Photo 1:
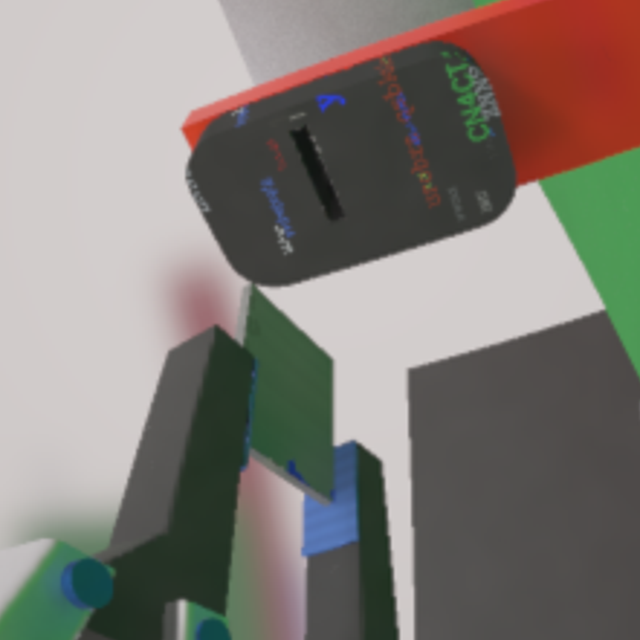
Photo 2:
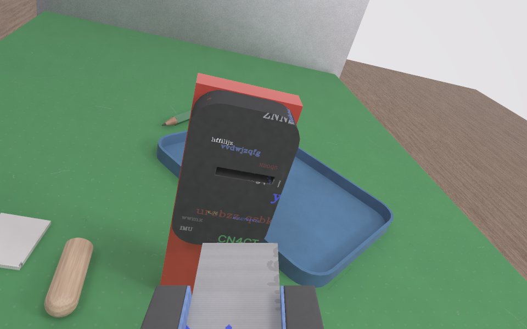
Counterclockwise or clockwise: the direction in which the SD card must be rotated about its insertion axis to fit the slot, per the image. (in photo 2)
clockwise

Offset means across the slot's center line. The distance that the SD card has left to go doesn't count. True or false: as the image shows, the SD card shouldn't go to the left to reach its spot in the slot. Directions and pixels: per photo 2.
True

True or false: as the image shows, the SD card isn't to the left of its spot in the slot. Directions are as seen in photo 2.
False

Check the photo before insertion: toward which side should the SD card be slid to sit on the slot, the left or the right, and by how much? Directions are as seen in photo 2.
The right, 3 mm

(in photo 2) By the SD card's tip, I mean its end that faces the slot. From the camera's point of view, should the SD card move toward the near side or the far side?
Toward the far side.

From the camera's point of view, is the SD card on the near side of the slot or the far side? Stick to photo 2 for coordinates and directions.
The near side.

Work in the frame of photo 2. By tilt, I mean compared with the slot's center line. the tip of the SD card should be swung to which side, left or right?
left
